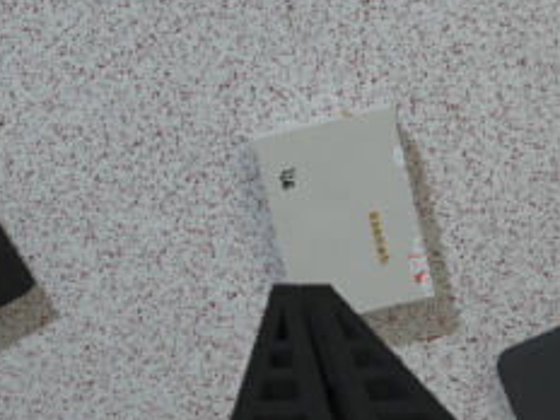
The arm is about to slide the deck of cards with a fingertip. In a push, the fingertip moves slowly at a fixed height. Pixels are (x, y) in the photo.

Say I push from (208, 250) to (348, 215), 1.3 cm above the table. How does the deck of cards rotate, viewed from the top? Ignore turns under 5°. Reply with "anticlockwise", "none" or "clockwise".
none
